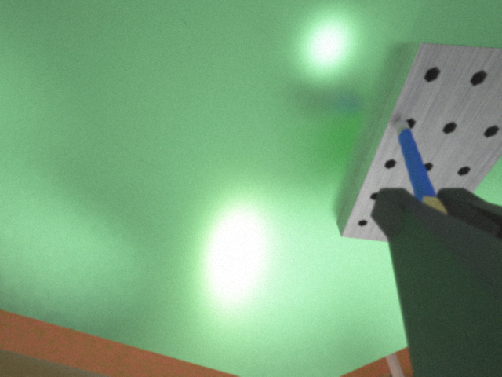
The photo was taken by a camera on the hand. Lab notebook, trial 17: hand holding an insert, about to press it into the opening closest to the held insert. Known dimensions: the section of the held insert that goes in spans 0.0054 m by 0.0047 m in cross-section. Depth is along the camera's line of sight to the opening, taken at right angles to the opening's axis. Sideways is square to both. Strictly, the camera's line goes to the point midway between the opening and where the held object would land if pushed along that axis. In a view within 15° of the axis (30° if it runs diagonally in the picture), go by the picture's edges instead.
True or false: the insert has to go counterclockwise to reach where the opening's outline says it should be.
False.
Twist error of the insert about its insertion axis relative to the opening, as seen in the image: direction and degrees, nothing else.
counterclockwise 17°
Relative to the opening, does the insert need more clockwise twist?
Yes.
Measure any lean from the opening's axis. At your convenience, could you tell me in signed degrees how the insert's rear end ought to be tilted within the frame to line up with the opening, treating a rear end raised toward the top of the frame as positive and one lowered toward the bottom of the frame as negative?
+14°
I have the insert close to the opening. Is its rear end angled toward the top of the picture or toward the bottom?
Bottom
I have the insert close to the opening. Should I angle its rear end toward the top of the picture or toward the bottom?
Top
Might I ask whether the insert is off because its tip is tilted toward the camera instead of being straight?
No
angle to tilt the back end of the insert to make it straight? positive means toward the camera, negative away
-9°
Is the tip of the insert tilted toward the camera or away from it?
away
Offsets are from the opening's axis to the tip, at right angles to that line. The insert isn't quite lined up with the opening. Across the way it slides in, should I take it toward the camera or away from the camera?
away
